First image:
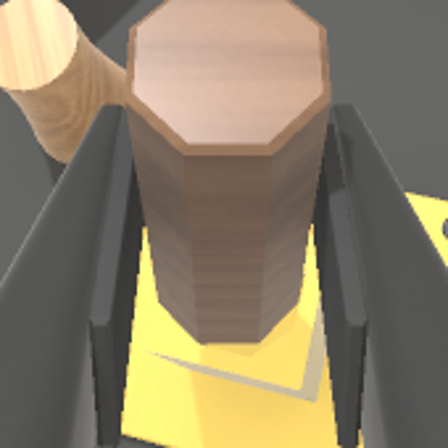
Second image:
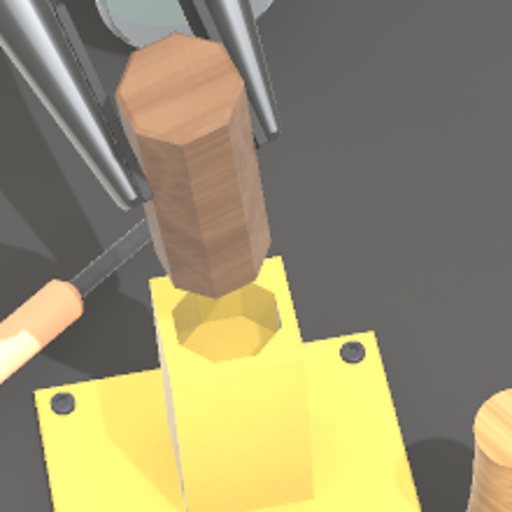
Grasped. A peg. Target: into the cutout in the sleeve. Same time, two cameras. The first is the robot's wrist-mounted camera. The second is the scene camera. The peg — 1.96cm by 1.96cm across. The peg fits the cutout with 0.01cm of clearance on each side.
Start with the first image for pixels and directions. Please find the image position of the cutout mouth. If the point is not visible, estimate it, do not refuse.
[238, 286]
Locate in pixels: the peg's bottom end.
[228, 276]
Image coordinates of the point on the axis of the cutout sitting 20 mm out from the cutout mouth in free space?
[221, 265]
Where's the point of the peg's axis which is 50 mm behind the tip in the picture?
[227, 101]
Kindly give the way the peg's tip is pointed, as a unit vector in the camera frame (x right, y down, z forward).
[0.01, 0.60, 0.80]
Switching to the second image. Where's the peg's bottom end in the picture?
[213, 249]
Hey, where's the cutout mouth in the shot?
[226, 318]
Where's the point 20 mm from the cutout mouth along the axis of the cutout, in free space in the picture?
[220, 248]
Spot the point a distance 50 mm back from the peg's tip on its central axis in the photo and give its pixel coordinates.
[184, 111]
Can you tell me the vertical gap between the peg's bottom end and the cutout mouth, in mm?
19.0 mm
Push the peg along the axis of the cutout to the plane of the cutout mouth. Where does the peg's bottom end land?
[220, 315]
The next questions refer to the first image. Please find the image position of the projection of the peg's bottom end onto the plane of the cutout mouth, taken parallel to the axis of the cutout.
[243, 294]
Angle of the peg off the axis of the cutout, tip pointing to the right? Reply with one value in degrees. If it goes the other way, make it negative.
-7.3
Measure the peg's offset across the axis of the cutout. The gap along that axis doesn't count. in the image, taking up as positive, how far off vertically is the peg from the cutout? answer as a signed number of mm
-1.3 mm
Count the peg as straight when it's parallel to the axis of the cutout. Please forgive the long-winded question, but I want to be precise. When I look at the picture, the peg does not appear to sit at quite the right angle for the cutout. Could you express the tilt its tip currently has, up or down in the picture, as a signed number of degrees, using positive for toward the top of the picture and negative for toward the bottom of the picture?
-11.6°
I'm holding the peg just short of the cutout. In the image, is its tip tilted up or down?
Down
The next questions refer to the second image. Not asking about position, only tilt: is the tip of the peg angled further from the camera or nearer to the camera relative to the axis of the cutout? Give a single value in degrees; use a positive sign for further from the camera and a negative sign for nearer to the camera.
+13.5
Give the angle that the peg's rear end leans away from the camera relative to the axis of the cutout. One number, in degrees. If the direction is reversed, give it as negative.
-13.5
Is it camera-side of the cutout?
No.
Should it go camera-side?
Yes.
